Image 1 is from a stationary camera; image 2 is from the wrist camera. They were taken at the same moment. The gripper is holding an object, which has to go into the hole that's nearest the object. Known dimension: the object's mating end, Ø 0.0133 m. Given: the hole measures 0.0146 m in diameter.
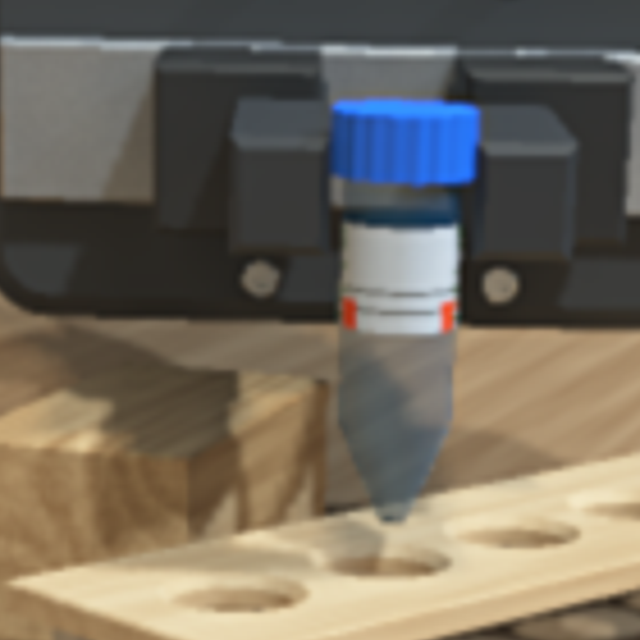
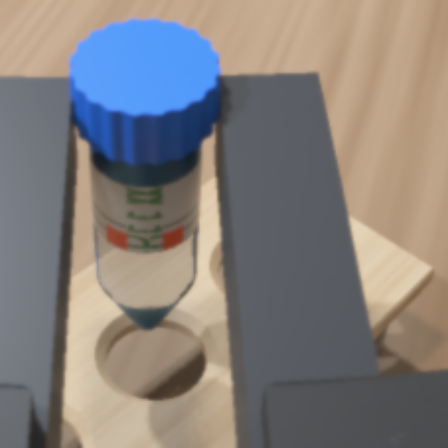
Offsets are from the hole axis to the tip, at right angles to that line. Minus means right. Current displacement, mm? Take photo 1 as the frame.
-1.3 mm

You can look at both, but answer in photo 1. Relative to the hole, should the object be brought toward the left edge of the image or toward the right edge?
It should be brought toward the left edge.

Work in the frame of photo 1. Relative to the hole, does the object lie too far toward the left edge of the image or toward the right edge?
It lies too far toward the right edge.

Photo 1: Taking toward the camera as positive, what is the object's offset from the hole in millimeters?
1.9 mm
